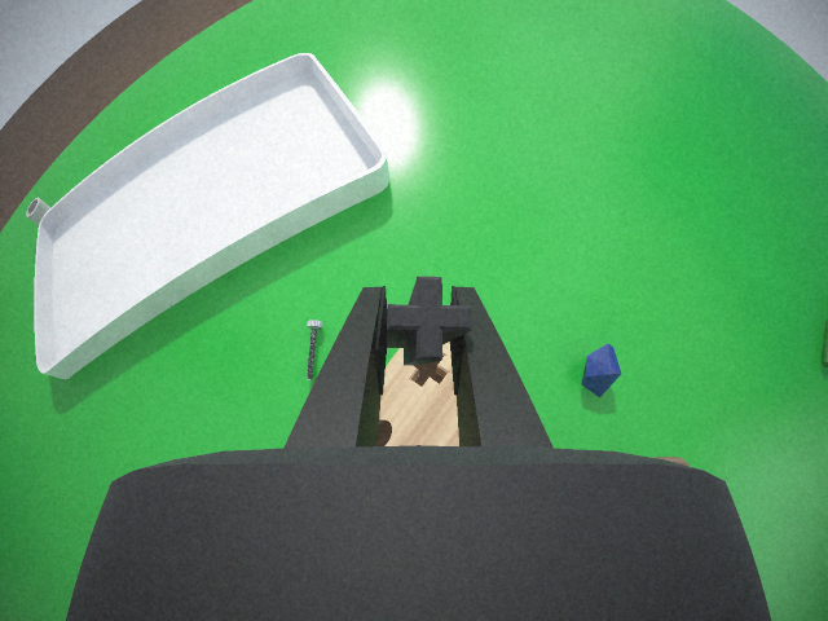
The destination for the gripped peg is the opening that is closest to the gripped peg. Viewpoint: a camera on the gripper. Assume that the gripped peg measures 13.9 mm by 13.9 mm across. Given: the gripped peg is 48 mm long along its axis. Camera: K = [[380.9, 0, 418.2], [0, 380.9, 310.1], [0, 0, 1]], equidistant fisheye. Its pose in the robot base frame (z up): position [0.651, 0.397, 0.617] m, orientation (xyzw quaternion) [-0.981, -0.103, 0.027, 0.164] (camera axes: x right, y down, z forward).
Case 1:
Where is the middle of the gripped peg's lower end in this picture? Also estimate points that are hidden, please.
(411, 341)

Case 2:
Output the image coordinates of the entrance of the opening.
(427, 367)

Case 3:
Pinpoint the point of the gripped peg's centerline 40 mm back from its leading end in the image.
(425, 323)

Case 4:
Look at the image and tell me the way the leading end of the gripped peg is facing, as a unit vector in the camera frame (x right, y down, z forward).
[-0.08, 0.16, 0.98]

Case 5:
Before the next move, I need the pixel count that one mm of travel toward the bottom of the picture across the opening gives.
2.6

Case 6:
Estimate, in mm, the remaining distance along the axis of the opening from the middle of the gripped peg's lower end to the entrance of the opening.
Can't tell exactly from nearly end-on: about 27 to 43 mm. A look from the side would settle it.

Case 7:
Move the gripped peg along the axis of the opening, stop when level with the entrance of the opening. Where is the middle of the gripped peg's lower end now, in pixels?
(414, 366)

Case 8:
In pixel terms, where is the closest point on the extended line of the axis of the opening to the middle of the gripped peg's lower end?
(428, 342)

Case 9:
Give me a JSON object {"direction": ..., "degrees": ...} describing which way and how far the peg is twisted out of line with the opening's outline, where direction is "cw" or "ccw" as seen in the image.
{"direction": "ccw", "degrees": 35}

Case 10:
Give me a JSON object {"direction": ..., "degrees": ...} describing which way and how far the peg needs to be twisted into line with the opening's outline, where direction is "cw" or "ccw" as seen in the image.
{"direction": "cw", "degrees": 35}

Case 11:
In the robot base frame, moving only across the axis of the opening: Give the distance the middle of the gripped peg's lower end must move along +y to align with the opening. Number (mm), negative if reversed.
0.5

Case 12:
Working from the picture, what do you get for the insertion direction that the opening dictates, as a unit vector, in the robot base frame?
[0.00, 0.00, -1.00]

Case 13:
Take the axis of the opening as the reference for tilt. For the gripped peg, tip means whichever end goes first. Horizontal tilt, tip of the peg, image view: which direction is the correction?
Right

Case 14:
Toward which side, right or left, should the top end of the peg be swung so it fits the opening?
left

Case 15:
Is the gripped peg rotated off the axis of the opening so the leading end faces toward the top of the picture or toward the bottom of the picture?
up
